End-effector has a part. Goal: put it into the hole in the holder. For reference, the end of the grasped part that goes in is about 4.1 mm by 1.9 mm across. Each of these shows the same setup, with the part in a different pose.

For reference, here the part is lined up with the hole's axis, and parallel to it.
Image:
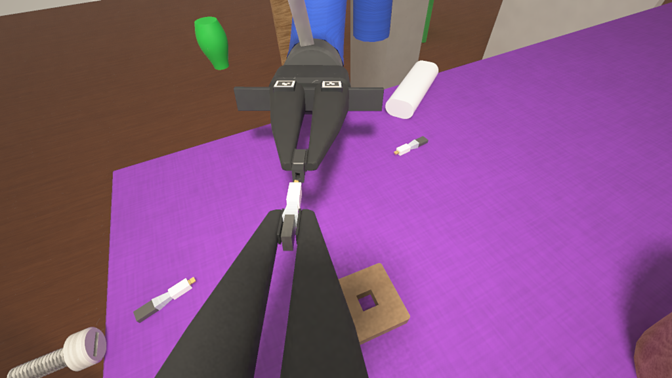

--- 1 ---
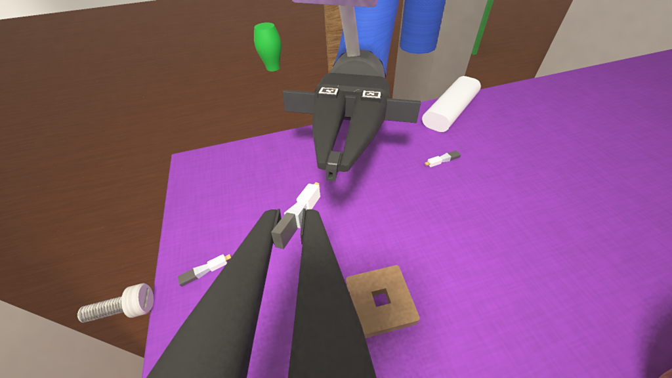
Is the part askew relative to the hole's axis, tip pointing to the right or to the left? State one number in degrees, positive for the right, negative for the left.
12

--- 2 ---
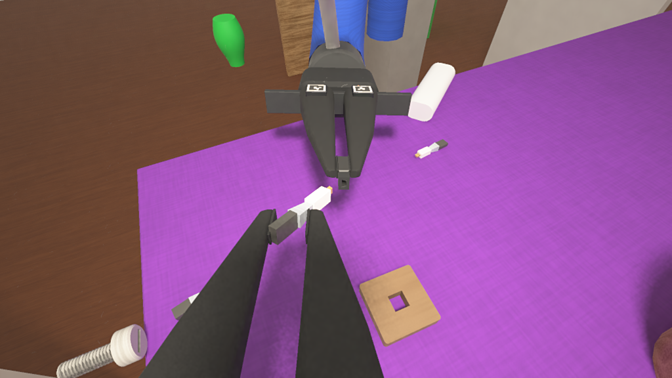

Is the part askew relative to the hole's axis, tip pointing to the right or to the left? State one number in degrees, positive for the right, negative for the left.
34

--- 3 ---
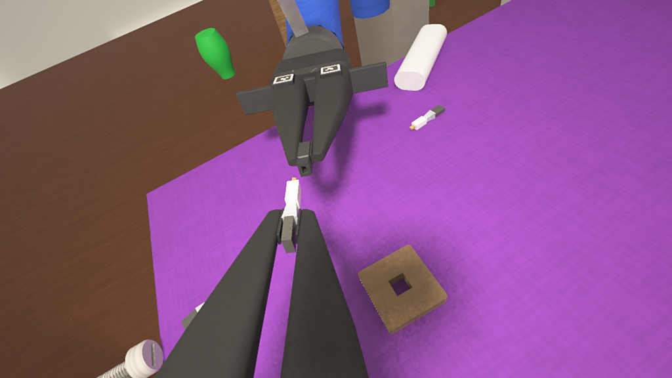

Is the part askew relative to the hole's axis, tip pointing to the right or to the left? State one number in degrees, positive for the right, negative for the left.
-1

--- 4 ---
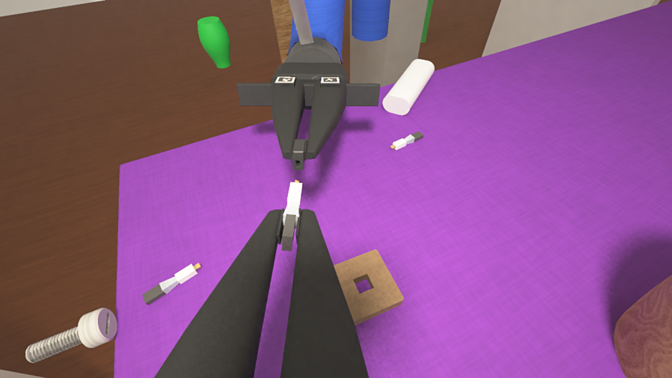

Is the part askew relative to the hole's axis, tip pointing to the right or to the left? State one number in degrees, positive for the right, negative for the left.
0

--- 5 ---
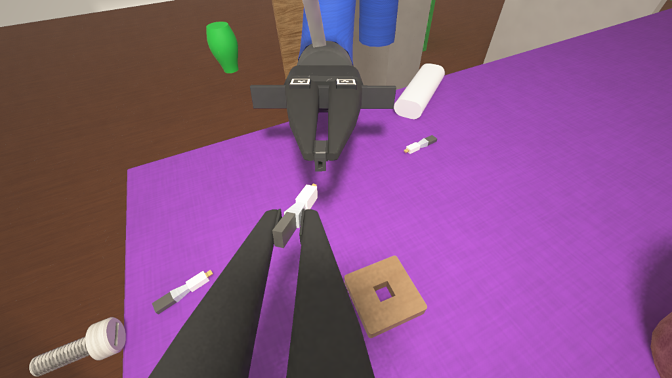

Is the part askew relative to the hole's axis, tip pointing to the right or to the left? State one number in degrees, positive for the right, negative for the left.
18

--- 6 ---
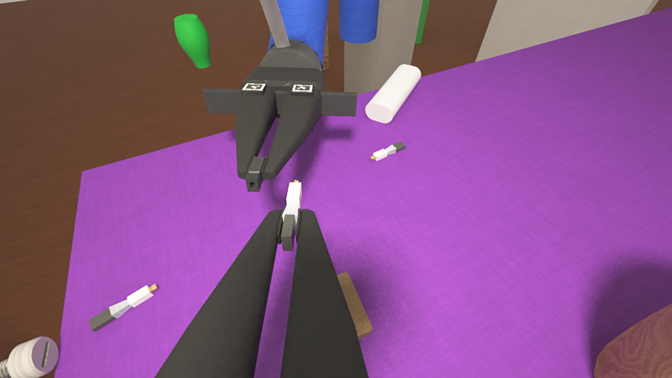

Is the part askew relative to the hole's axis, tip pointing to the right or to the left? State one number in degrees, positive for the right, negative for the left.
0

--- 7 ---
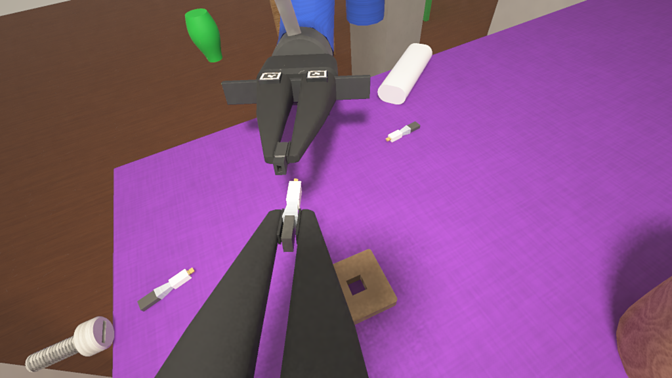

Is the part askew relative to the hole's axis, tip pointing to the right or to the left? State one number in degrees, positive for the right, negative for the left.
0
